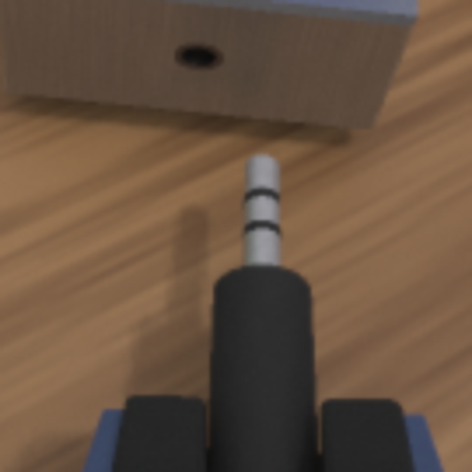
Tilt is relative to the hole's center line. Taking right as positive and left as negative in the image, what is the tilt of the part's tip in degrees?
-1.6°
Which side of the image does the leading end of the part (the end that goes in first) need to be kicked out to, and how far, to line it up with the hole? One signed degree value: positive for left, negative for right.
-1.6°
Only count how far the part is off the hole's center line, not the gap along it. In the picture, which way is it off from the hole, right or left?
right
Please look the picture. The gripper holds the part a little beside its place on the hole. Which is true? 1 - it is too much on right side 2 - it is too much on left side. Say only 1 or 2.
1
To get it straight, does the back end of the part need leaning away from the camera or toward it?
Away from the camera
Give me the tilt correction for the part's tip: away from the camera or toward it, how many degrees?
Toward the camera, 10.6°
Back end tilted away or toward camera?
toward
